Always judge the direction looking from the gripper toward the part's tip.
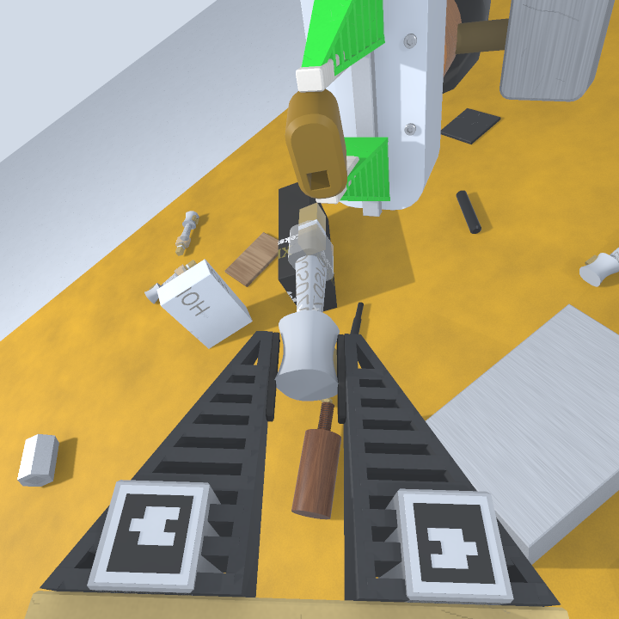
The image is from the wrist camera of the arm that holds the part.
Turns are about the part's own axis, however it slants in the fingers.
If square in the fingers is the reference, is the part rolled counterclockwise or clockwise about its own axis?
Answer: Counterclockwise
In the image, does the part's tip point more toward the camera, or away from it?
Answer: Away
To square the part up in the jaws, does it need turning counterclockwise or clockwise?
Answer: Clockwise
